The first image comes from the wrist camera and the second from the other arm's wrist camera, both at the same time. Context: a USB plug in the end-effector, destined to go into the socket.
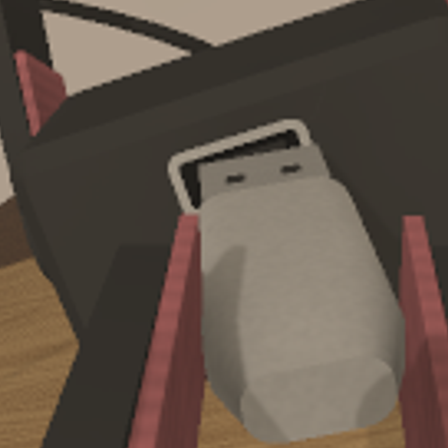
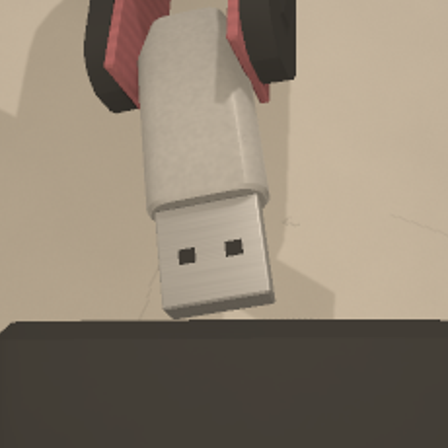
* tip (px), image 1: (261, 174)
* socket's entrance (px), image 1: (244, 170)
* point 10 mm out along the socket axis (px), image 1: (237, 203)
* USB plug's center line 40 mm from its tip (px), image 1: (317, 391)
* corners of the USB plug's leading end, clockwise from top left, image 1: (198, 164), (317, 142), (323, 184), (205, 205)
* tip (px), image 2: (219, 306)
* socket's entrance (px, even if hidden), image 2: (237, 330)
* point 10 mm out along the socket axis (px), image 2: (237, 243)
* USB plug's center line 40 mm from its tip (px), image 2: (189, 31)
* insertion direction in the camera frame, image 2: [0.00, 0.99, -0.15]
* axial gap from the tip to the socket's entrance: 2.7 mm
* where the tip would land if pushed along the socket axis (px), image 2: (219, 331)
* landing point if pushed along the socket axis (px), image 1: (262, 166)
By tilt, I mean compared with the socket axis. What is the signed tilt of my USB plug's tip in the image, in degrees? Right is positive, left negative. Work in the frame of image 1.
-8°
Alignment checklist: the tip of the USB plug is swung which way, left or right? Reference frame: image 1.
left
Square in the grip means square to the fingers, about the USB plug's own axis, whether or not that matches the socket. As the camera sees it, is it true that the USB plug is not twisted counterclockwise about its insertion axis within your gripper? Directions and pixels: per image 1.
No
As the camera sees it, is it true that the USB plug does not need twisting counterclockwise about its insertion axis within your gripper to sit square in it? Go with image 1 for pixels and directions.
Yes
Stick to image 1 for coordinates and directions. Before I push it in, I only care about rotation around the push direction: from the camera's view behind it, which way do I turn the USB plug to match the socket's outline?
Counterclockwise
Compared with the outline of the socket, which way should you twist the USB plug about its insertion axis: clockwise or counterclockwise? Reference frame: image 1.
Twist it counterclockwise.
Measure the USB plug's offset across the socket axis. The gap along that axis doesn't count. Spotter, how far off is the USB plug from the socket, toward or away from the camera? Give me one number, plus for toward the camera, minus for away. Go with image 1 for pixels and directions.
+0.7 mm
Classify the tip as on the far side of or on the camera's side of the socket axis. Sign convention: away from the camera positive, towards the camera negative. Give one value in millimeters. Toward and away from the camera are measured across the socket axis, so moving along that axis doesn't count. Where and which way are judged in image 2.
0.2
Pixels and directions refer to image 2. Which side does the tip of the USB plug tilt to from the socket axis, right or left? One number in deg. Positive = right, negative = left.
6
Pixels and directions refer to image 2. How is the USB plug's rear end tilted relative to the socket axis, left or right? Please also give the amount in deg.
left, 6°
